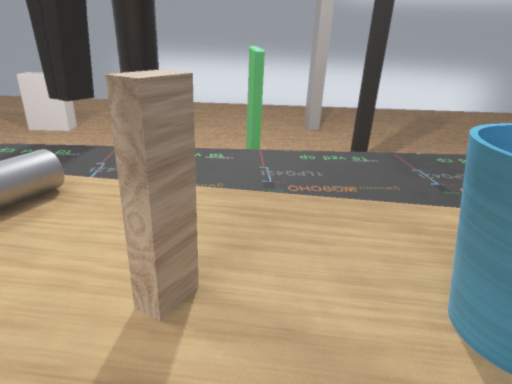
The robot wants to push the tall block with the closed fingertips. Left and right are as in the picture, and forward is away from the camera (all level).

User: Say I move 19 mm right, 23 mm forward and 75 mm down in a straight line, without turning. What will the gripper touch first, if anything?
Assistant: The tall block
